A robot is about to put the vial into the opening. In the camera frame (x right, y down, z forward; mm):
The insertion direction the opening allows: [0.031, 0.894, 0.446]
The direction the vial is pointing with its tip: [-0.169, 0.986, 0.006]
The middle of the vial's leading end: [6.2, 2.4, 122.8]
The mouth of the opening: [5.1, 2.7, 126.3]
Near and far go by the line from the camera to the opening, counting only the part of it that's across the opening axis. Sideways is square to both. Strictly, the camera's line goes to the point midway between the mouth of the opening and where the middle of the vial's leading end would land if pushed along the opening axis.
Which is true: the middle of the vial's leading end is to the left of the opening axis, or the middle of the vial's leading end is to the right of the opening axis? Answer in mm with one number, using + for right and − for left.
1.3
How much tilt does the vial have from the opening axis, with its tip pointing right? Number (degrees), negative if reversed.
-10
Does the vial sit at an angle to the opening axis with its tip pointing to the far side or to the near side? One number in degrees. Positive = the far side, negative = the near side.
-27
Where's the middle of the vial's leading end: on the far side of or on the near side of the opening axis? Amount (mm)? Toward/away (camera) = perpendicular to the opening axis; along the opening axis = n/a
near side, 3.0 mm
